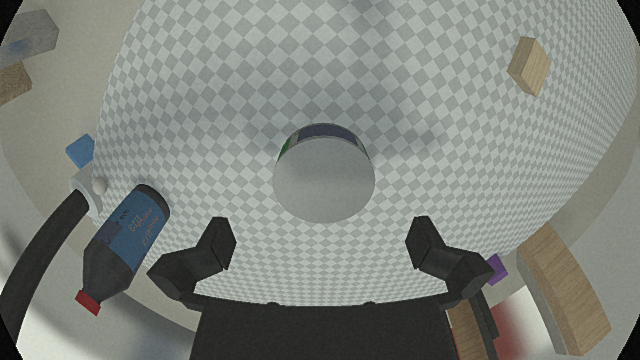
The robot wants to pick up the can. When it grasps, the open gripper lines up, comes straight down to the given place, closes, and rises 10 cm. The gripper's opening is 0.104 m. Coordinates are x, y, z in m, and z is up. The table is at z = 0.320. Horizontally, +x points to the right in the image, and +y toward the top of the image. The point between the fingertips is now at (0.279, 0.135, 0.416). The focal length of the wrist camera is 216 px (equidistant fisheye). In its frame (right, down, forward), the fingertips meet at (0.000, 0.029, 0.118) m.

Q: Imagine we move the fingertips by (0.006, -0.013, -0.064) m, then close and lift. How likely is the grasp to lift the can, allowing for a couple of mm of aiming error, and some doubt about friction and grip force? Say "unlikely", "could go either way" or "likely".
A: could go either way

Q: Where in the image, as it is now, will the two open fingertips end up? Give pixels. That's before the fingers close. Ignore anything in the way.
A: (265, 186) and (388, 185)

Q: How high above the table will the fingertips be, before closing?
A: 0.033 m

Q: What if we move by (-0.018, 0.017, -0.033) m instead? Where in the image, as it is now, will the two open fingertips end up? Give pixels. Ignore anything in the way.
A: (217, 176) and (372, 175)

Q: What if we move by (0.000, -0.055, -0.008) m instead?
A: (254, 270) and (386, 269)
